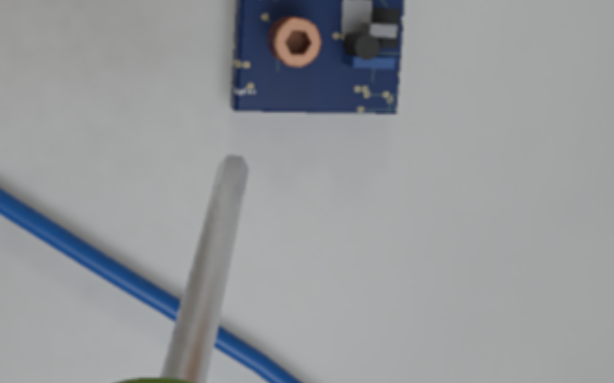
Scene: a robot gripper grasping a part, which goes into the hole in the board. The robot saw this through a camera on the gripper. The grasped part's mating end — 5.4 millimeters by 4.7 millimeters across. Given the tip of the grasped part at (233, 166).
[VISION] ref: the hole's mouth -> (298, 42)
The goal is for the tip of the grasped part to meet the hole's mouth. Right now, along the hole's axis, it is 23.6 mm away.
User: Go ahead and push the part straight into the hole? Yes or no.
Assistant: No. Swing the part's rear end 14.7 deg right and 15.6 deg up in the image, pivoting on its tip. Shift the part 16.9 mm right and 19.1 mm up in the image. Then guide it straight in.
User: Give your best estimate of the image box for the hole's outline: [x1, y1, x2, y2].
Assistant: [285, 30, 311, 55]
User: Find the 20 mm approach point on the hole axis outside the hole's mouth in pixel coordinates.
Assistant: (325, 52)
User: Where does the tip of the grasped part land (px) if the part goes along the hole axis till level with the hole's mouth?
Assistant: (215, 137)
